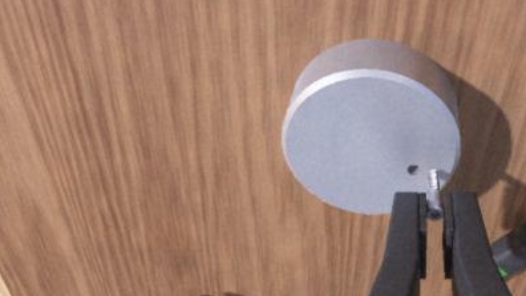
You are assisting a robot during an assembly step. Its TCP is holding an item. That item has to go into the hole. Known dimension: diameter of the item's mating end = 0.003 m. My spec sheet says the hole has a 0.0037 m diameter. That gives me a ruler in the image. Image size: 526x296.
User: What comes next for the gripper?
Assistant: Shift the item 5.4 mm to the left. Then guide it straight in.
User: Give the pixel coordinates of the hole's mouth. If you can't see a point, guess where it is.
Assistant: x=413, y=170
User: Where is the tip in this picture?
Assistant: x=433, y=173
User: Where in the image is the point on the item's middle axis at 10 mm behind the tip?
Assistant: x=434, y=197
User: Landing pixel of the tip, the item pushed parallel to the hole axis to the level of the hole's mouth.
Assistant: x=433, y=169
